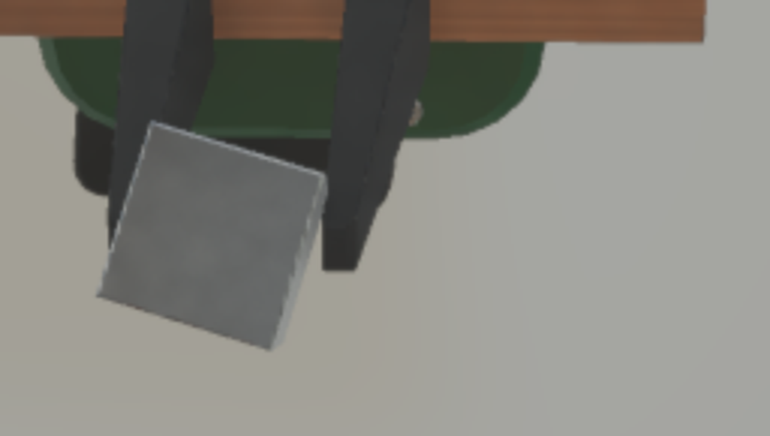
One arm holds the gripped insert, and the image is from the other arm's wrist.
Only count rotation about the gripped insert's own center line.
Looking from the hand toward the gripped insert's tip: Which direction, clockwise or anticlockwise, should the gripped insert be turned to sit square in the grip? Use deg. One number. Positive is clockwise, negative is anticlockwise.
16

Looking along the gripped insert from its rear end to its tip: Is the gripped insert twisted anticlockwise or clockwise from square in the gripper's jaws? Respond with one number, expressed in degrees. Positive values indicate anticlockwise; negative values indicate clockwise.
16

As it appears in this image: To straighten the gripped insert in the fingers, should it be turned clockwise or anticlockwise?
Anticlockwise
